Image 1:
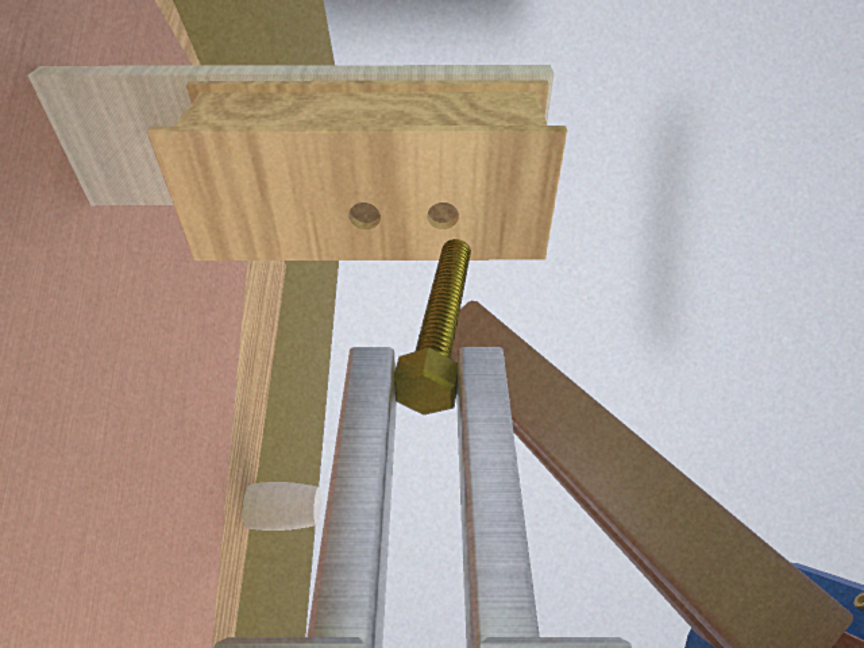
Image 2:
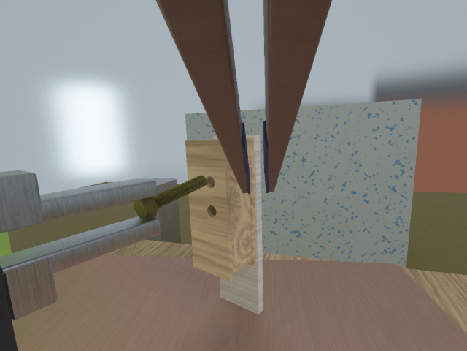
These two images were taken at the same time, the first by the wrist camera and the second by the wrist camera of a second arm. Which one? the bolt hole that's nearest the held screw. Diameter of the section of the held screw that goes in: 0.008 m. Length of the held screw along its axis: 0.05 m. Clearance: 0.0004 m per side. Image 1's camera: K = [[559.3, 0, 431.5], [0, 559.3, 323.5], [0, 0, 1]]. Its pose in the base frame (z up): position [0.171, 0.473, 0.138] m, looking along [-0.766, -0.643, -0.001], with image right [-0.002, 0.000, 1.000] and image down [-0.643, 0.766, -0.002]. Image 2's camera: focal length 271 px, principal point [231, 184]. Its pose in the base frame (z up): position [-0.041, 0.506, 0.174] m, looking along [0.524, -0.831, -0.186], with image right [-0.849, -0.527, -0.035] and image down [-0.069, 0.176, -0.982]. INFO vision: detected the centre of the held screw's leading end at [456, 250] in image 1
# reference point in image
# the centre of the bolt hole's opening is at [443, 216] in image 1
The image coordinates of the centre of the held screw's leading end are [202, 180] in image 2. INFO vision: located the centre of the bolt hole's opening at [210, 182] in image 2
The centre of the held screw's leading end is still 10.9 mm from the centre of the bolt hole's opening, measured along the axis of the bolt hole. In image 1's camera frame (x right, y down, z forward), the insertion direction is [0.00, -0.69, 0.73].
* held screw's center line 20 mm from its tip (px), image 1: [445, 299]
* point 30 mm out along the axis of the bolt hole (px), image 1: [444, 286]
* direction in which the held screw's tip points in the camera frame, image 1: [0.16, -0.68, 0.72]
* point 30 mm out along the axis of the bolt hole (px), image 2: [178, 190]
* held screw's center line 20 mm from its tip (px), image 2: [180, 190]
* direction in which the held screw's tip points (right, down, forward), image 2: [0.61, -0.33, 0.72]
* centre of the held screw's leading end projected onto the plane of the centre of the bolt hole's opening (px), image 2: [213, 178]
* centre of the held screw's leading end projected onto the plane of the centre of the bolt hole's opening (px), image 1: [455, 227]
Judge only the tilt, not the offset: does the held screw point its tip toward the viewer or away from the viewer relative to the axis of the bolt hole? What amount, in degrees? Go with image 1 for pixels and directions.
1° away
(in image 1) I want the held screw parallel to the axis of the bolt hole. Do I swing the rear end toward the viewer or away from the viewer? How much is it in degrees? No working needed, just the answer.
1° away
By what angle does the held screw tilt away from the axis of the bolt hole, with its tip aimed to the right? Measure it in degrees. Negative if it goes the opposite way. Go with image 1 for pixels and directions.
9
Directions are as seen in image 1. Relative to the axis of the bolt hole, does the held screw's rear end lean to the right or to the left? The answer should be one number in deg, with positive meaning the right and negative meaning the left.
-9
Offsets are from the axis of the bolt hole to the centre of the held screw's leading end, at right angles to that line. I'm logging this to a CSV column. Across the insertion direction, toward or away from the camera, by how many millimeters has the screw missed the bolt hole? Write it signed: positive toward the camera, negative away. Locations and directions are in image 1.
-3.8
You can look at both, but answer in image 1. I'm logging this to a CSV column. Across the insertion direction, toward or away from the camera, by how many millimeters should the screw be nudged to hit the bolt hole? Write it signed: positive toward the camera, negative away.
3.8
